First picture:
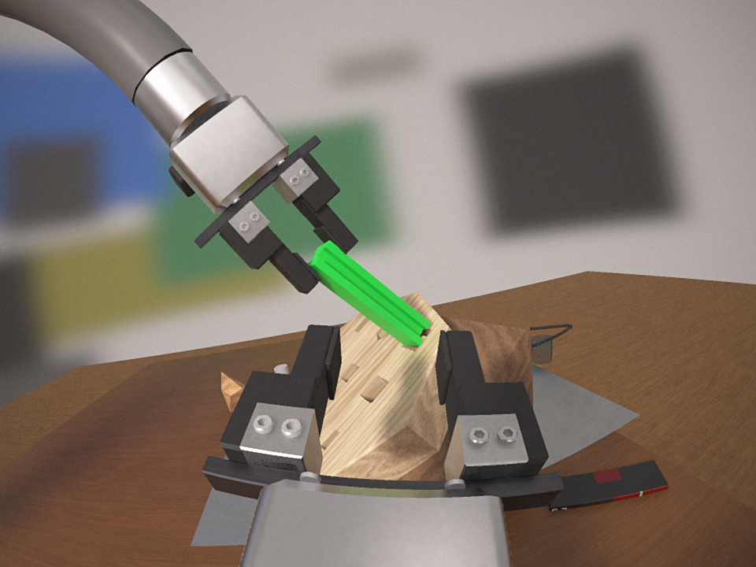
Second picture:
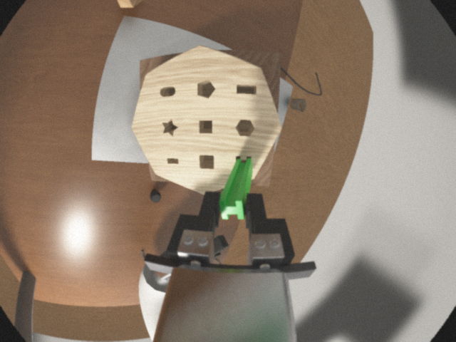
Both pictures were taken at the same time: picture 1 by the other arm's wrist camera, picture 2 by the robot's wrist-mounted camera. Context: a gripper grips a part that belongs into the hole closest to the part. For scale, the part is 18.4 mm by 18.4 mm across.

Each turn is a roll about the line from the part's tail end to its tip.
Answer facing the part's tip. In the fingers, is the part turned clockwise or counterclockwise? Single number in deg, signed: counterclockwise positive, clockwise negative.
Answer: -10
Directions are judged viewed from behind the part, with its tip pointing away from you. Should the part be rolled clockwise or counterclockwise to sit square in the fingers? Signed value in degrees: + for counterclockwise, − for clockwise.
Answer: -10
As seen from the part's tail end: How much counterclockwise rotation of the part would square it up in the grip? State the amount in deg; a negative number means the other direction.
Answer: -10
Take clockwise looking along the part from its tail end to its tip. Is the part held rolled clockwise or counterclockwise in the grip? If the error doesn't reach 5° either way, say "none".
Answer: counterclockwise
